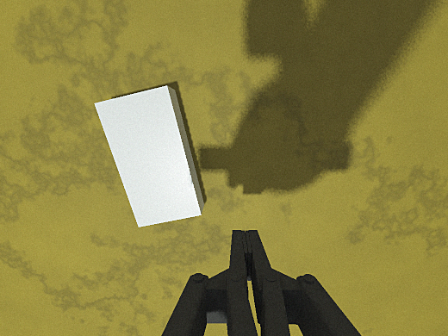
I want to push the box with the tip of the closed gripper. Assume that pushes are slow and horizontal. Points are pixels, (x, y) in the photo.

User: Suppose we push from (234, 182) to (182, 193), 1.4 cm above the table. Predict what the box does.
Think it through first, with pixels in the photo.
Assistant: In the photo, it goes mostly left.
The center of mass is at (156, 160).
The push's line passes below the center of mass.
Pushing left, below the center of mass, turns it clockwise.
Answer: It slides, and turns clockwise by about 20° (seen from above).
